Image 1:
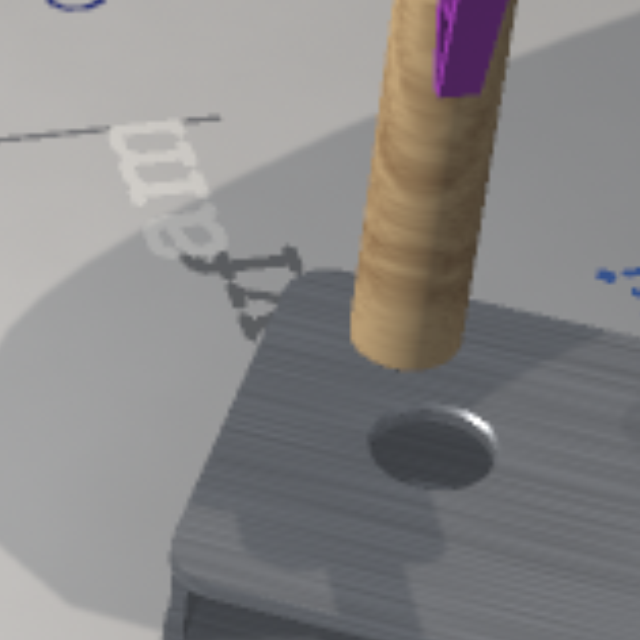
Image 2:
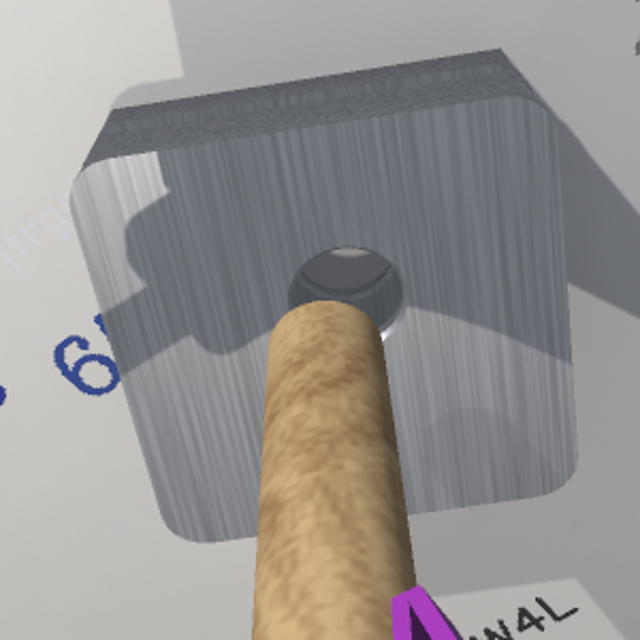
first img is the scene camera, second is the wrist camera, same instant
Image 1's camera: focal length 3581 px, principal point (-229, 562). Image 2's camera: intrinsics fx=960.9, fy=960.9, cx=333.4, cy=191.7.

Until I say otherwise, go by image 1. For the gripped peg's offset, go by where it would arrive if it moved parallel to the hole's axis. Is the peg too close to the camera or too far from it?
Too close

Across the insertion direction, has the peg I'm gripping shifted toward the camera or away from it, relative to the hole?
It has shifted toward the camera.

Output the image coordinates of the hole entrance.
(433, 446)

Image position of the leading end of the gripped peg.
(405, 339)

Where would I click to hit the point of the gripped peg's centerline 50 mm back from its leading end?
(438, 114)

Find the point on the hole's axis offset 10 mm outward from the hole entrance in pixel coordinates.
(440, 405)

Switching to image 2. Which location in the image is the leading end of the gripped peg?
(325, 346)

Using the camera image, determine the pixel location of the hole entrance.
(348, 299)

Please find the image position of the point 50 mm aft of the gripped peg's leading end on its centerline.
(334, 567)

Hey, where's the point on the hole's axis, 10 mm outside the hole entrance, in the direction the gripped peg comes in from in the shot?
(350, 326)

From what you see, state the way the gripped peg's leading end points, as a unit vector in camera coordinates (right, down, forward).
[-0.03, -0.41, 0.91]

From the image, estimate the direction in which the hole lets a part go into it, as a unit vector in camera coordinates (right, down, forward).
[-0.03, -0.41, 0.91]

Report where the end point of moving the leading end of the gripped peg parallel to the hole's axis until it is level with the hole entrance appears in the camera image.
(322, 271)

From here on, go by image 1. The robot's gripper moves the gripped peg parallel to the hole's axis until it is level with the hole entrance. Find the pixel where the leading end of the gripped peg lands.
(388, 450)

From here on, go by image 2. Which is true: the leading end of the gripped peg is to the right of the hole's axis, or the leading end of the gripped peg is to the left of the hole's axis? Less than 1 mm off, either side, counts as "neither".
left

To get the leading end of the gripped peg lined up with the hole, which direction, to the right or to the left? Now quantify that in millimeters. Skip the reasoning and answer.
right, 4.8 mm
